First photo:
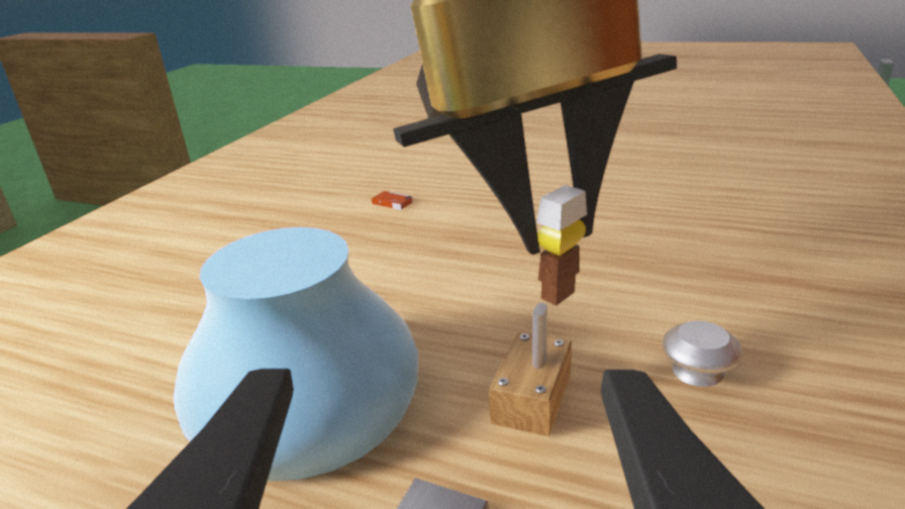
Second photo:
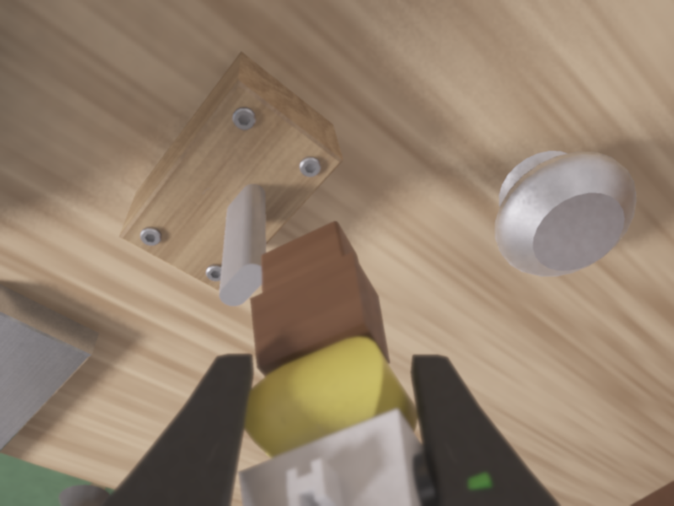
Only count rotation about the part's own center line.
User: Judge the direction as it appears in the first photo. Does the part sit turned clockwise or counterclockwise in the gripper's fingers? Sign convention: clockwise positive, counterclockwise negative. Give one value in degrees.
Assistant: -26
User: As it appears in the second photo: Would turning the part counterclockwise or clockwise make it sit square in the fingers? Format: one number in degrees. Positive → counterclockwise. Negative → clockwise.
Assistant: -26
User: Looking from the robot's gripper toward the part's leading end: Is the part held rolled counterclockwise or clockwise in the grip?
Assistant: Counterclockwise
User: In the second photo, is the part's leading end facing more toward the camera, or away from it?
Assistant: Away
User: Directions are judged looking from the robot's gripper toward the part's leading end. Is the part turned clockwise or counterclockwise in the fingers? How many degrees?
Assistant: Counterclockwise, 26°
